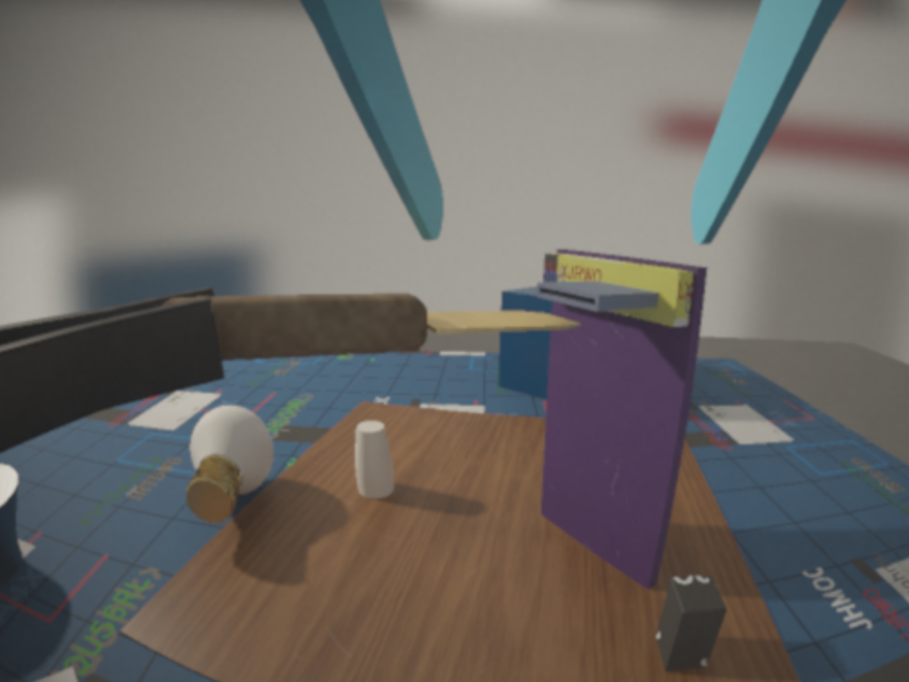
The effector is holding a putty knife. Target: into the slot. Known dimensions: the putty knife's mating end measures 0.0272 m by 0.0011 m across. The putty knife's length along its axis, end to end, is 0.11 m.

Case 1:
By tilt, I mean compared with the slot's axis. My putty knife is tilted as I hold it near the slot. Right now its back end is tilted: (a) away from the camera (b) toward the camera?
a

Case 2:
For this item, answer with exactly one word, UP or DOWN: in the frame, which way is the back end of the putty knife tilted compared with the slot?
UP

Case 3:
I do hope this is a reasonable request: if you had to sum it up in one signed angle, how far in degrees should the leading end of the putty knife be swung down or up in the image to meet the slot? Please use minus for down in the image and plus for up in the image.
+4°

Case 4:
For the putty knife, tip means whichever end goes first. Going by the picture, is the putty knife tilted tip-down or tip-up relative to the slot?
tip-down

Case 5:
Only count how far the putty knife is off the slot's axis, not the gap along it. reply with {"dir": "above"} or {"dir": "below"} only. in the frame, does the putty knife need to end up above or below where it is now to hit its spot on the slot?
{"dir": "above"}

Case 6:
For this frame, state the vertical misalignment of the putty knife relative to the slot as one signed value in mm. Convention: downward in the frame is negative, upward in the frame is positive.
-7.3 mm

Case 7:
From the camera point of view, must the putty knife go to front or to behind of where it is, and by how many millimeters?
To behind, 10.4 mm

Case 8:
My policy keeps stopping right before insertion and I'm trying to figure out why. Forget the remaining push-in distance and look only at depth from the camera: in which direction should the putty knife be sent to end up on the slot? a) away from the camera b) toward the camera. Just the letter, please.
a
